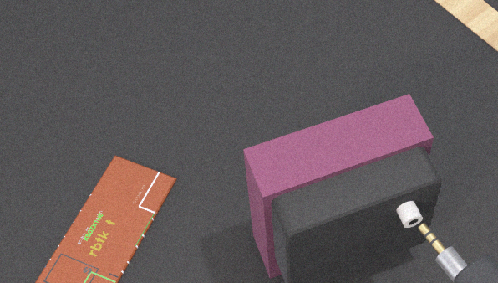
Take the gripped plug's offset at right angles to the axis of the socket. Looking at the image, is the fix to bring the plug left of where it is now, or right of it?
The fix is to bring it left.
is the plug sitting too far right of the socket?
yes
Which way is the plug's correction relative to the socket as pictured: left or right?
Left
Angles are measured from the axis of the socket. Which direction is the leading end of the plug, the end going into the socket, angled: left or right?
left
